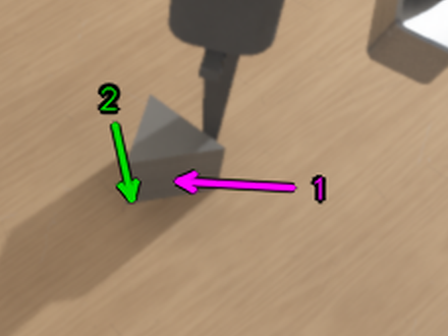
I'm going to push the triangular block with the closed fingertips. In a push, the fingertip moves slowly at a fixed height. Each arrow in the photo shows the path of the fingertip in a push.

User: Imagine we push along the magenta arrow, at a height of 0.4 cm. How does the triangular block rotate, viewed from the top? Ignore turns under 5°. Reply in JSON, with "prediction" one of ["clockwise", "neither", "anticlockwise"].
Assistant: {"prediction": "clockwise"}
